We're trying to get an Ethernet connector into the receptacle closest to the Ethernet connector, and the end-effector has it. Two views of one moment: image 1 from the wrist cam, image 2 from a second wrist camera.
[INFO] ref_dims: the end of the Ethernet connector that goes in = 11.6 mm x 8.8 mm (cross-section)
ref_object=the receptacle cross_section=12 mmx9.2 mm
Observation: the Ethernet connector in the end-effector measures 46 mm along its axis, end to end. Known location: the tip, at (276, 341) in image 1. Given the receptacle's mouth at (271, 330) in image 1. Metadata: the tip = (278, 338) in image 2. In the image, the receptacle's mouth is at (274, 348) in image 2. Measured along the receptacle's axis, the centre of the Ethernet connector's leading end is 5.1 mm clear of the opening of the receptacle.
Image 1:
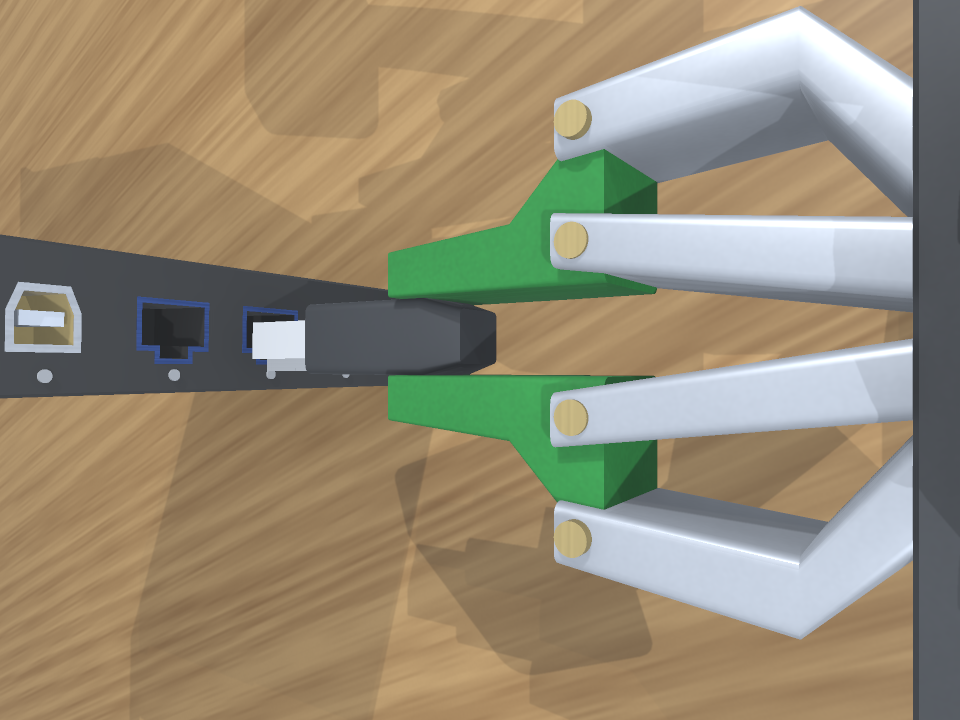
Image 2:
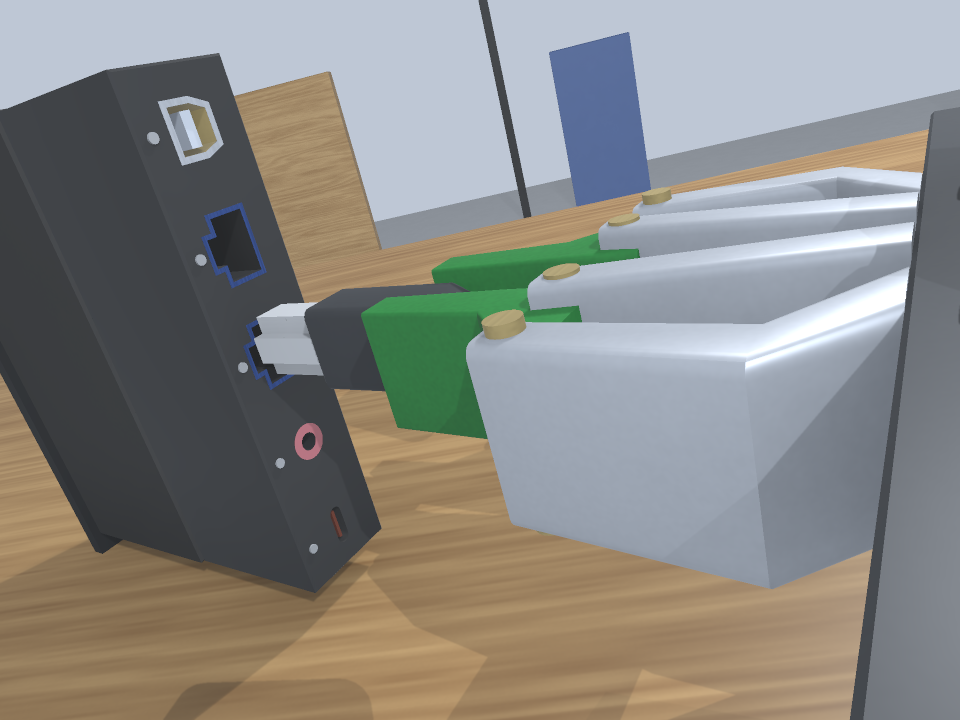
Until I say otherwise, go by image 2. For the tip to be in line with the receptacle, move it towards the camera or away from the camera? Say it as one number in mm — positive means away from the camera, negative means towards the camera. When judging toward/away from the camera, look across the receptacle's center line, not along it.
+3.3
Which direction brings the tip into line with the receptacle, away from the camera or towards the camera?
Away
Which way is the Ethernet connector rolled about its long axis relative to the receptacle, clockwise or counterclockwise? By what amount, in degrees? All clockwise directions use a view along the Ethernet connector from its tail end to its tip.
0°
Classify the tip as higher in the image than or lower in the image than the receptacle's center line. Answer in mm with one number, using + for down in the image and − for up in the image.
-1.9
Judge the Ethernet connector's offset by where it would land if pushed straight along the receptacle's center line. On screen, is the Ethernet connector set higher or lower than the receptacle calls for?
higher
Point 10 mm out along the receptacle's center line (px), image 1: (307, 330)
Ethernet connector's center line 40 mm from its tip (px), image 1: (449, 337)
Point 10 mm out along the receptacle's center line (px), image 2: (309, 349)
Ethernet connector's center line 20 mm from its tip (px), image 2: (356, 338)
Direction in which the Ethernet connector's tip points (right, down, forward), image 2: [-0.84, -0.02, 0.55]
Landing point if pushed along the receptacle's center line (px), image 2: (261, 338)
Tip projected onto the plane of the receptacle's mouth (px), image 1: (258, 341)
